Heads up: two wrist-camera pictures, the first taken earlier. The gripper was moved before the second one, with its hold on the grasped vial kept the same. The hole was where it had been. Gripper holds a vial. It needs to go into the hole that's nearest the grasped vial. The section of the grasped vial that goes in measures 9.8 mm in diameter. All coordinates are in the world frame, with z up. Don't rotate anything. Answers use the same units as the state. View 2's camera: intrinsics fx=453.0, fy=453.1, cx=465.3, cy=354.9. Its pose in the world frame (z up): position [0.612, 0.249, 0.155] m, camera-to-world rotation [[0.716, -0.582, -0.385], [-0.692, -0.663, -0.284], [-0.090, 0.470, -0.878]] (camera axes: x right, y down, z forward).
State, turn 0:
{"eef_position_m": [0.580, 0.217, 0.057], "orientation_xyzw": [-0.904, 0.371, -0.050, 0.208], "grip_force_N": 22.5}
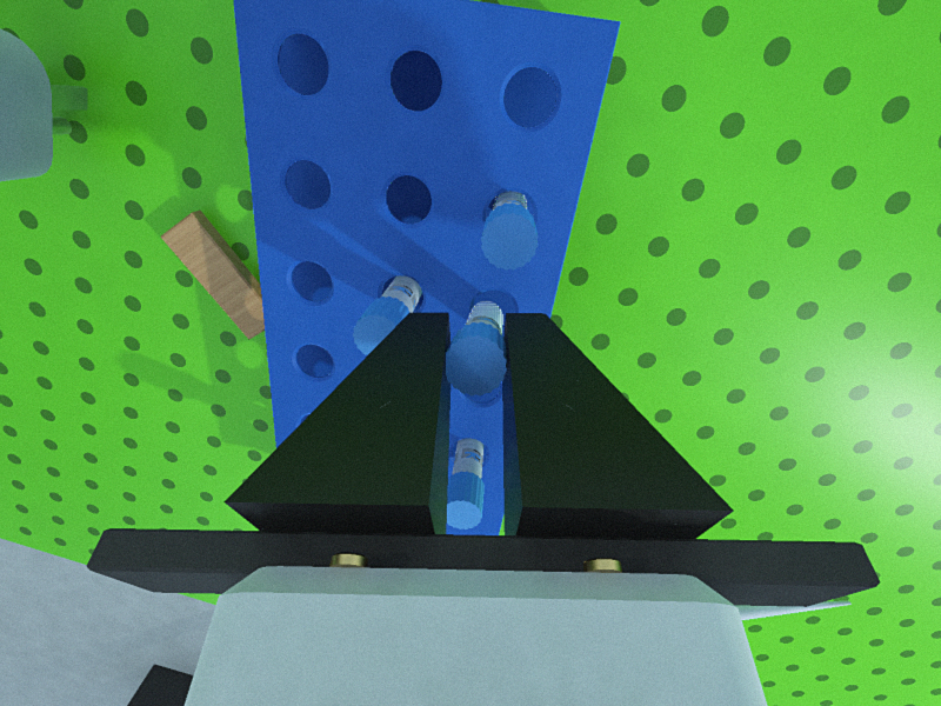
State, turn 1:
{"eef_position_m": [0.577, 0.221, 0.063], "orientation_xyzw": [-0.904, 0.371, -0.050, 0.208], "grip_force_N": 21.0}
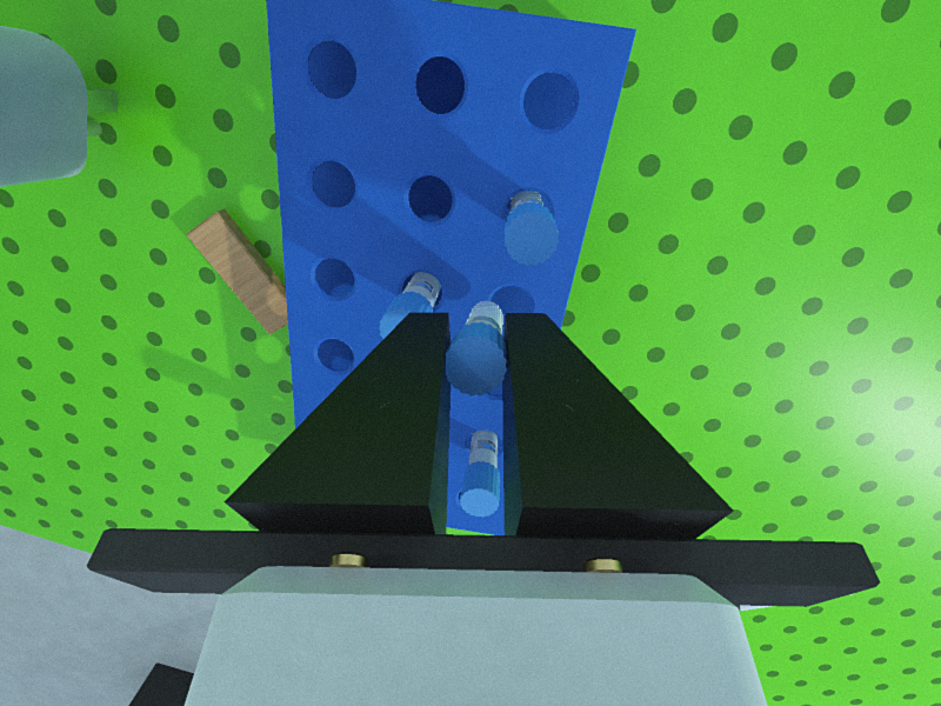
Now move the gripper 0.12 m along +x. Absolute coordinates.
[0.697, 0.221, 0.063]
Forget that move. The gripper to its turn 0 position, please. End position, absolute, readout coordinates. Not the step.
[0.580, 0.217, 0.057]
